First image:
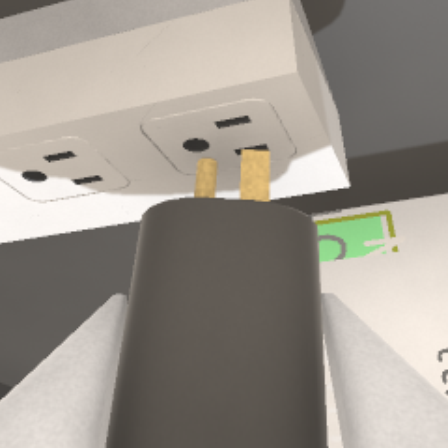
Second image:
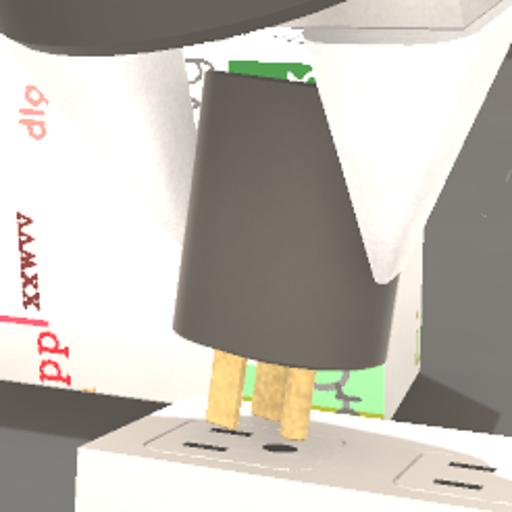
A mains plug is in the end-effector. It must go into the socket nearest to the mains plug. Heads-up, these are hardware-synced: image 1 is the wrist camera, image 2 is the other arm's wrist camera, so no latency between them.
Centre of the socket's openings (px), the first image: (220, 140)
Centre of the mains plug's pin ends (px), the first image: (232, 162)
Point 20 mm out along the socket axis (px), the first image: (220, 231)
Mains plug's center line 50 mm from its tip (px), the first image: (217, 429)
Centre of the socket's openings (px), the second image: (246, 443)
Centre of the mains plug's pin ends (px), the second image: (266, 429)
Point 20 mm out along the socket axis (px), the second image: (254, 326)
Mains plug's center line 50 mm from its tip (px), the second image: (305, 145)
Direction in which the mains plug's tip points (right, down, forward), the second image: [-0.13, 0.98, 0.14]
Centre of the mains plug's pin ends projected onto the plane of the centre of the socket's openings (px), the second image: (266, 433)
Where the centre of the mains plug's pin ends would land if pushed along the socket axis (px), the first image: (232, 159)
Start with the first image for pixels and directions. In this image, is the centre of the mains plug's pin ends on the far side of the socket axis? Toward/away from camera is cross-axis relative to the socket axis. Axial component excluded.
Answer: Yes
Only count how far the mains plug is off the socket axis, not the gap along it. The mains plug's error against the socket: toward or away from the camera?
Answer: Away
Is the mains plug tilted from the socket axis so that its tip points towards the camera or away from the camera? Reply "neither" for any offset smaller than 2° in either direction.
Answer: neither
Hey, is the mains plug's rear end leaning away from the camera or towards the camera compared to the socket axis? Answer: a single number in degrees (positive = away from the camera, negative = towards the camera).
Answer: 1
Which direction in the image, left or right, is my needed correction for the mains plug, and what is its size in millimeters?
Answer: Left, 3 mm
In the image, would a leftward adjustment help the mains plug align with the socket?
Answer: Yes
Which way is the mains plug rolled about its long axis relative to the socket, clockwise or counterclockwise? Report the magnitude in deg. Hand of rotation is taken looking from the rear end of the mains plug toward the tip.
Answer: Clockwise, 20°
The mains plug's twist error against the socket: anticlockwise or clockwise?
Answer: The twist error is clockwise.
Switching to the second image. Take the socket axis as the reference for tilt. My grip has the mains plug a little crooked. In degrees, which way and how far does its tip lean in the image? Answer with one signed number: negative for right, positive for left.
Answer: 4°
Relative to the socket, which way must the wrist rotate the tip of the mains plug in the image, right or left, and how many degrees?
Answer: Right, 4 degrees
